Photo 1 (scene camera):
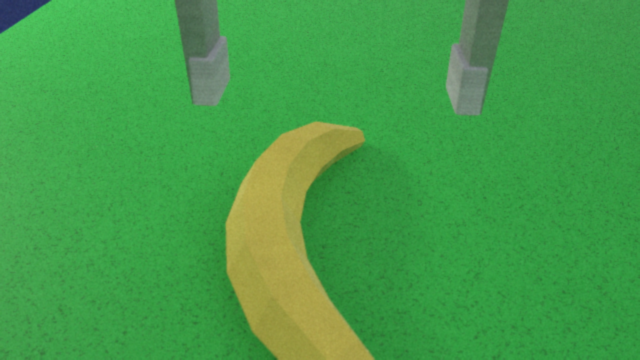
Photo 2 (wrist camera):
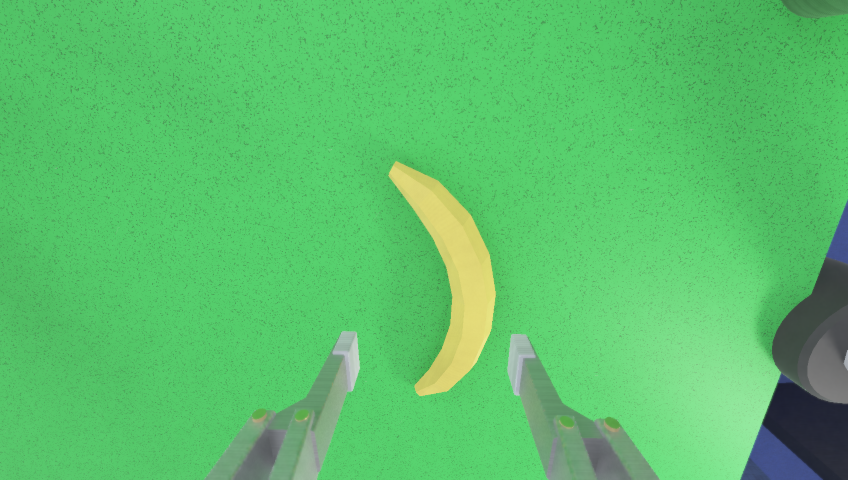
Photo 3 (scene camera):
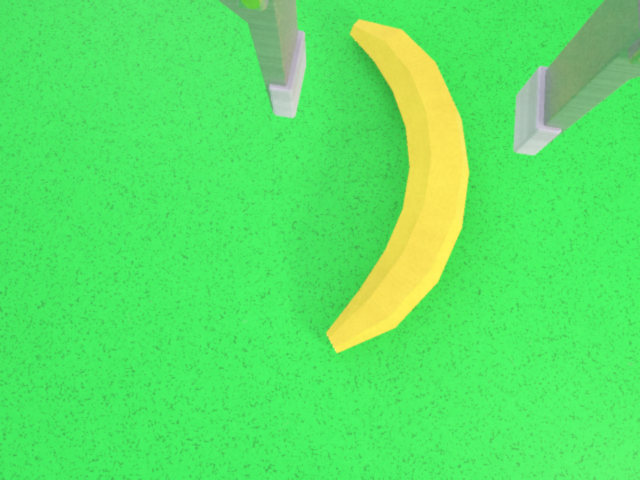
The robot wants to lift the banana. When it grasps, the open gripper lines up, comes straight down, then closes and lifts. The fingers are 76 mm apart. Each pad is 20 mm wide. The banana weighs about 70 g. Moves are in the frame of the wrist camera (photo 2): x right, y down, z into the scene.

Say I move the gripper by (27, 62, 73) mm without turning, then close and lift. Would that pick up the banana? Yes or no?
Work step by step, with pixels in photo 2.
Open fingertips: (415, 399) and (519, 401)
Their height above the table: 15 mm
Way in: clear.
The fingers overlap it by 2 mm from their tips.
They meet a corner or a slope.
That's too steep for friction to hold.
Answer: No

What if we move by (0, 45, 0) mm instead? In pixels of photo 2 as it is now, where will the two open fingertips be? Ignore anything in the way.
(358, 438) and (508, 442)

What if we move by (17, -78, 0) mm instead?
(392, 198) and (543, 198)

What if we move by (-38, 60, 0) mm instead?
(284, 468) and (433, 473)

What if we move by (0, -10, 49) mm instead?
(373, 309) and (488, 311)

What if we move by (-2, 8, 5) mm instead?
(356, 362) and (502, 365)
